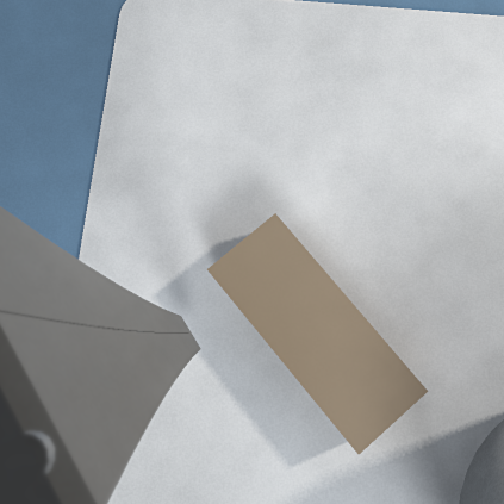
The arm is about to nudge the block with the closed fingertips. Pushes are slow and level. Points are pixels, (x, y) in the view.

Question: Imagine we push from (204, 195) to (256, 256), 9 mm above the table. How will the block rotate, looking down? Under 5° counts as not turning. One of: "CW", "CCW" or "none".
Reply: none
